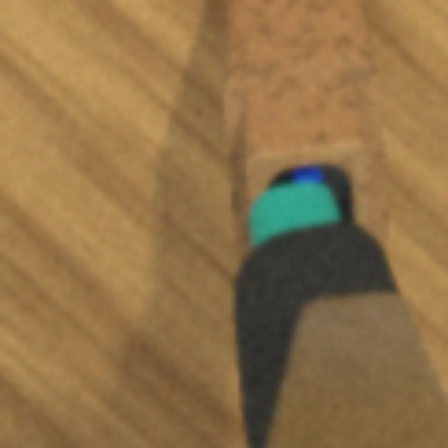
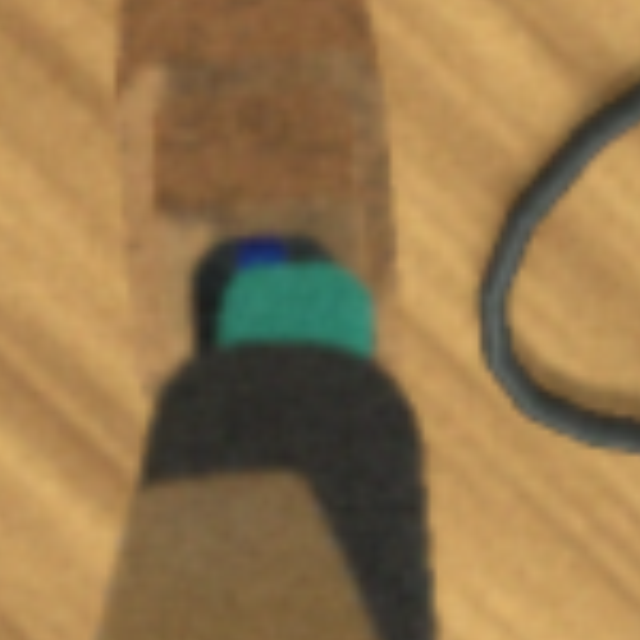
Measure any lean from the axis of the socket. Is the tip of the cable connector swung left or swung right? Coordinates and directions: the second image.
It's swung right.
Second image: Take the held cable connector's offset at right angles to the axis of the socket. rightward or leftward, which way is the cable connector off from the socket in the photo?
rightward
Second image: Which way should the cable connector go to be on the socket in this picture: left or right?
left
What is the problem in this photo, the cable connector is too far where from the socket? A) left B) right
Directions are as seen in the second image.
B
